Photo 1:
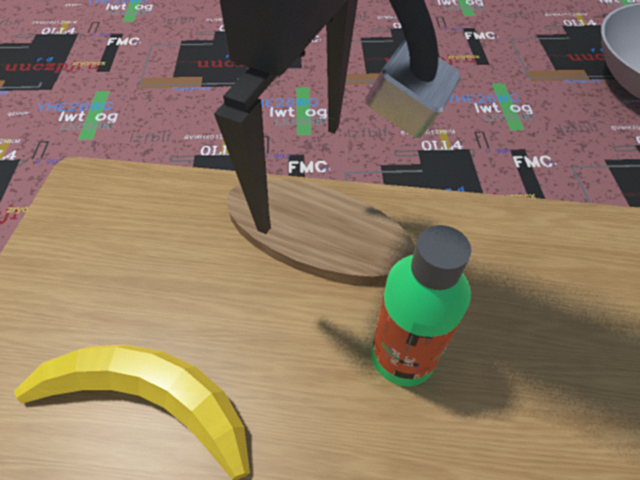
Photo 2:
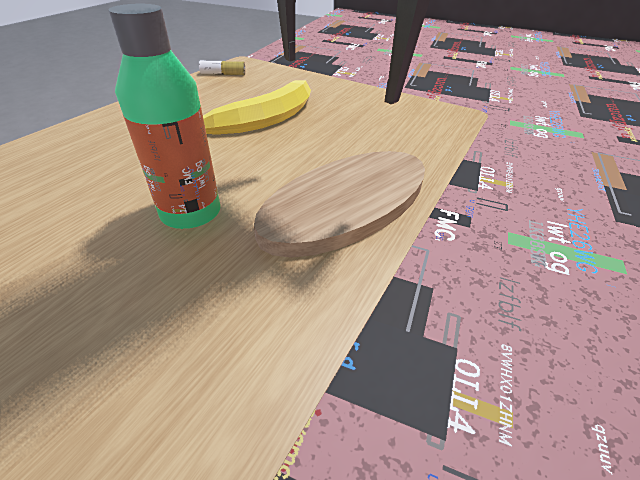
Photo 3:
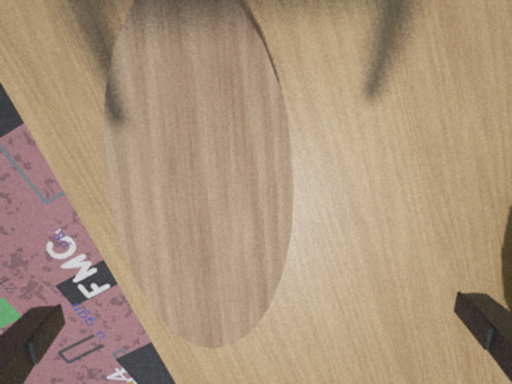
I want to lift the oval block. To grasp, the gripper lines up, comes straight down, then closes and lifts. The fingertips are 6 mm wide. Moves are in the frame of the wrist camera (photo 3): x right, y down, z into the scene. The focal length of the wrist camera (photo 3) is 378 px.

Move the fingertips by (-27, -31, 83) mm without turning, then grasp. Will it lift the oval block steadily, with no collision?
Yes
